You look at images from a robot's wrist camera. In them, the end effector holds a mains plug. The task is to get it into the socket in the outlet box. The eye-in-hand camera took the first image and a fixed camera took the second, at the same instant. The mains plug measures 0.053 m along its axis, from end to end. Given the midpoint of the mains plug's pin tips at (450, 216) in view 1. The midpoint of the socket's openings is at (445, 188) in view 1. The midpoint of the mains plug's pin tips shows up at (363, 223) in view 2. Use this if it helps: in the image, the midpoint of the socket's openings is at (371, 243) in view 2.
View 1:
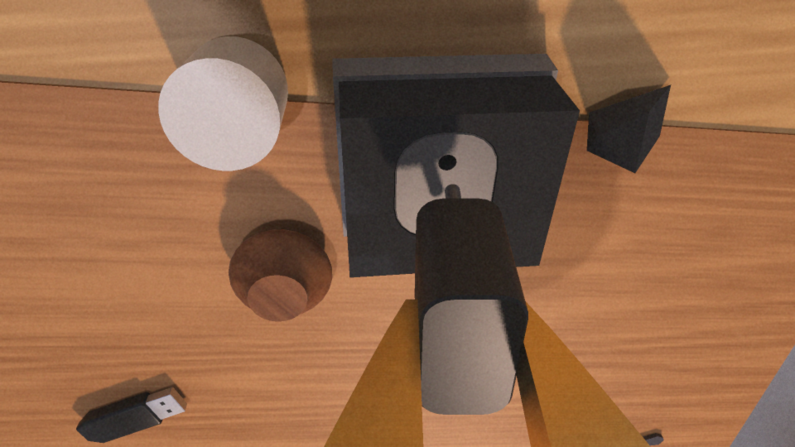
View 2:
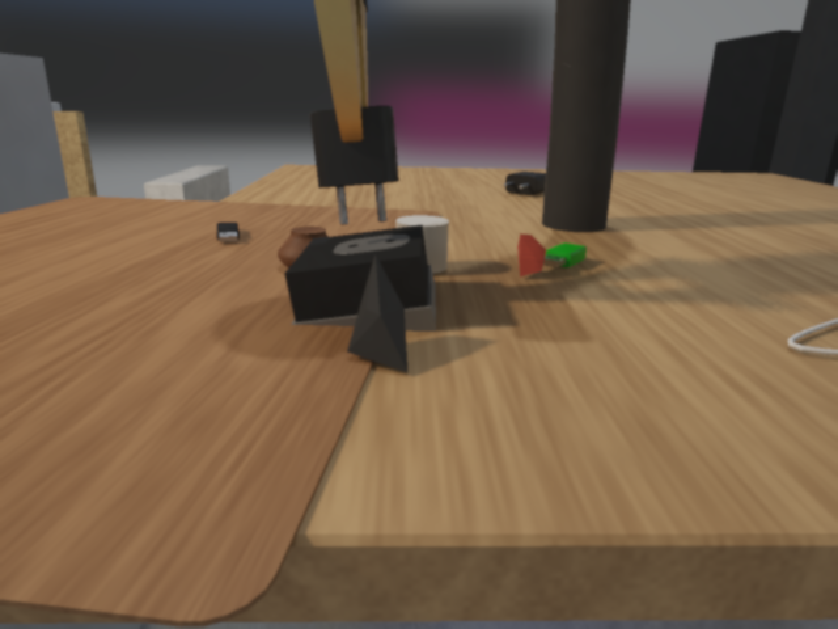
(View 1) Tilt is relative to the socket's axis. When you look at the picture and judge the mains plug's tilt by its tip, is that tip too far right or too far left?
The tip is too far right.

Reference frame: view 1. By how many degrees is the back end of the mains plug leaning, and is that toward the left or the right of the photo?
5°, toward the left.

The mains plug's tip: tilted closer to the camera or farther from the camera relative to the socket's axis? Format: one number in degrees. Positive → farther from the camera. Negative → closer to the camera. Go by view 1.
5

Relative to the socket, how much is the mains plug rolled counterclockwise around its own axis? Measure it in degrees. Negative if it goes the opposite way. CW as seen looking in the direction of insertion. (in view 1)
1

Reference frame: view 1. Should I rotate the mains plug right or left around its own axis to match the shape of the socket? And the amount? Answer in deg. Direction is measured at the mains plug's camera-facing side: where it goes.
1 degree right

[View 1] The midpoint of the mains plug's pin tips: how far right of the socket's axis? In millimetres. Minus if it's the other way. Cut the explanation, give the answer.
-1

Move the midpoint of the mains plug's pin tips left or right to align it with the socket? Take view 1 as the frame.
Right

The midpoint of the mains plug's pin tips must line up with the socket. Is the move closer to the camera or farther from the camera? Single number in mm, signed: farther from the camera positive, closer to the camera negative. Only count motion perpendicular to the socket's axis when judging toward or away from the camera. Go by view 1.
-2

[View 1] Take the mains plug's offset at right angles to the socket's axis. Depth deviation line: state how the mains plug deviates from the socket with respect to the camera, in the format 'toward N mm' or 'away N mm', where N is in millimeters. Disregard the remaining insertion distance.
away 2 mm
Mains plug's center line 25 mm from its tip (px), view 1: (457, 274)
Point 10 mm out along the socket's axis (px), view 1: (451, 208)
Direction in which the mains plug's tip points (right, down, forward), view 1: [0.00, -0.59, 0.81]
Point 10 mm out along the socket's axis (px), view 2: (368, 223)
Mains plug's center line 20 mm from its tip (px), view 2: (359, 181)
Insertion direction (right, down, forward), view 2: [0.14, 0.93, 0.35]
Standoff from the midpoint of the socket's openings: 11 mm
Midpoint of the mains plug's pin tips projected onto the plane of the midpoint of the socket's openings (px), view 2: (367, 244)
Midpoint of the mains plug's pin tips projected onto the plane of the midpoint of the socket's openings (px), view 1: (444, 195)
